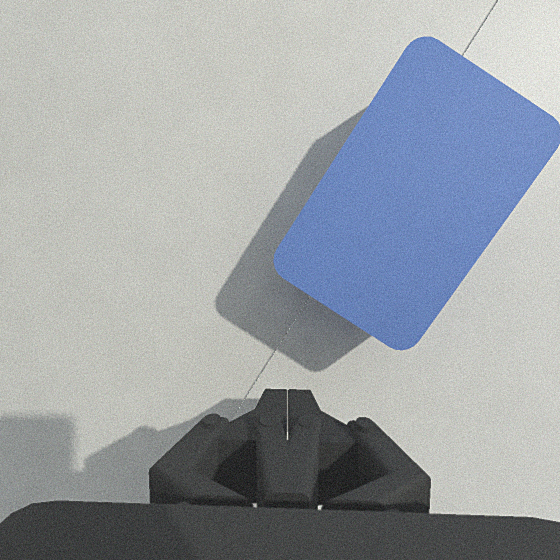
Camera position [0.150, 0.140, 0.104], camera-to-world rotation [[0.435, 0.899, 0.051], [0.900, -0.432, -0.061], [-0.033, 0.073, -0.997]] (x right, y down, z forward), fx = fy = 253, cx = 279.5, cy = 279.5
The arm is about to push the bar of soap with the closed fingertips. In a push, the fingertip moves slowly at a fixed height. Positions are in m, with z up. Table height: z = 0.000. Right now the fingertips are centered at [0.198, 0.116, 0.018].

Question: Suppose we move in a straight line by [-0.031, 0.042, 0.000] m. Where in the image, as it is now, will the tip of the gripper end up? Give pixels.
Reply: [360, 283]

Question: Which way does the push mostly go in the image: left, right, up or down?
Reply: up

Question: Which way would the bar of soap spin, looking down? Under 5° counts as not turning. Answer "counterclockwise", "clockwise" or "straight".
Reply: straight

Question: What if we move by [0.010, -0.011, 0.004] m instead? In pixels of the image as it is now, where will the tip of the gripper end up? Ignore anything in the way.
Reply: [272, 456]

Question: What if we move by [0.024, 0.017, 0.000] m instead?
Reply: [359, 452]
